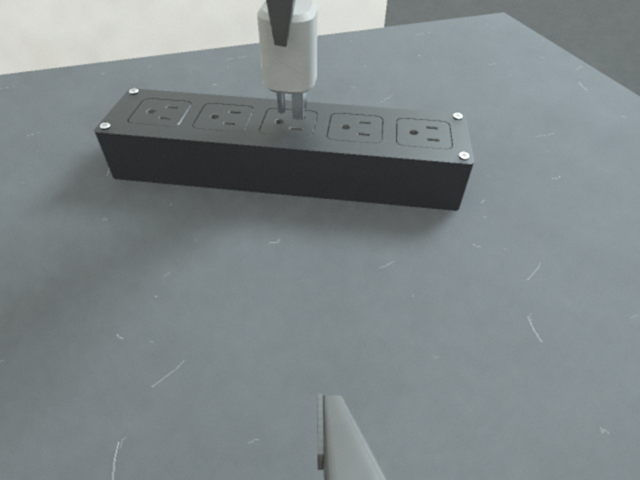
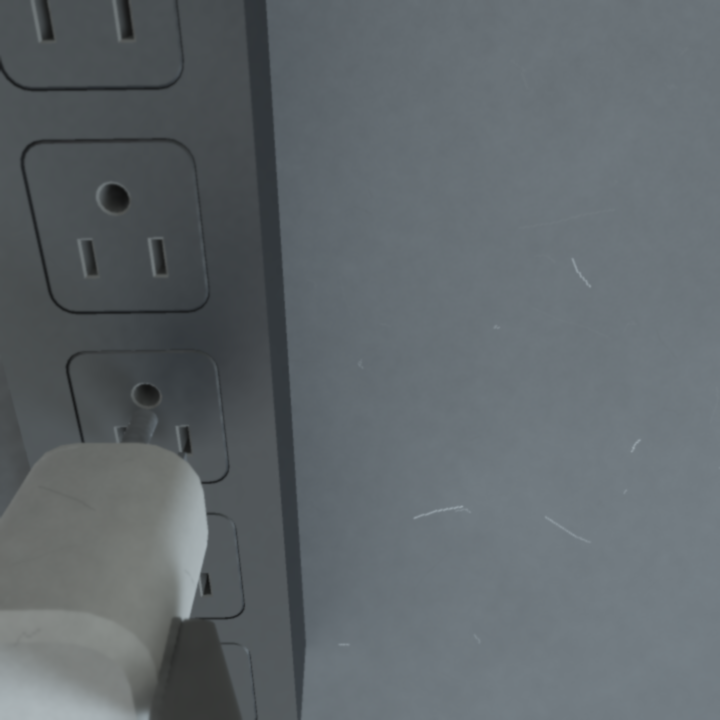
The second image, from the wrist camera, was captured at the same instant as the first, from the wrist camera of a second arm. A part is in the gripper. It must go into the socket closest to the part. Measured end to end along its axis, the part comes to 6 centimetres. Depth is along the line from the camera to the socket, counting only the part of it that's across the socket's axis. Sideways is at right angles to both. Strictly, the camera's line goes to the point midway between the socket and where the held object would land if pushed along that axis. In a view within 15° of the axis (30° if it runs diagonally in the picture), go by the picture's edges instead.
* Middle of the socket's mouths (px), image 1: (289,122)
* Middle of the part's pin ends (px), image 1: (291,112)
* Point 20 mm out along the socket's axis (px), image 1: (287,91)
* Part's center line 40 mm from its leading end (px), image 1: (288,45)
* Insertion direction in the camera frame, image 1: [-0.01, 0.69, 0.72]
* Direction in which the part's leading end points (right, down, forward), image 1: [-0.01, 0.69, 0.72]
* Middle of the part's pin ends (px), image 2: (149,442)
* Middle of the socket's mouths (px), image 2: (150,420)
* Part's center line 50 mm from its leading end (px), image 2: (65,645)
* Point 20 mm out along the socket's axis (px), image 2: (124,480)
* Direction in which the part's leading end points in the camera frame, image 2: [-0.01, -0.47, 0.88]
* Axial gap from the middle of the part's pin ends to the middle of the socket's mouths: 5.9 mm
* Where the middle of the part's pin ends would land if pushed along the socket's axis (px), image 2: (156,426)
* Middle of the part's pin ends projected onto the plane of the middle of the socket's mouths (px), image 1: (291,121)
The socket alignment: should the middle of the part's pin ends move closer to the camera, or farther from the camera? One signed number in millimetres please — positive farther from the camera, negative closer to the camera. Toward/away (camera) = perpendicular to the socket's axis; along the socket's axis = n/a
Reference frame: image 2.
-0.8
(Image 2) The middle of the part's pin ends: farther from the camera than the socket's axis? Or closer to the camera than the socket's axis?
Farther
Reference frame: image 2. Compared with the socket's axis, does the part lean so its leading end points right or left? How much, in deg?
0°
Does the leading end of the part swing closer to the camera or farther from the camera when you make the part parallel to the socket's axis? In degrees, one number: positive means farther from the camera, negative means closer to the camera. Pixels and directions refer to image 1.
0
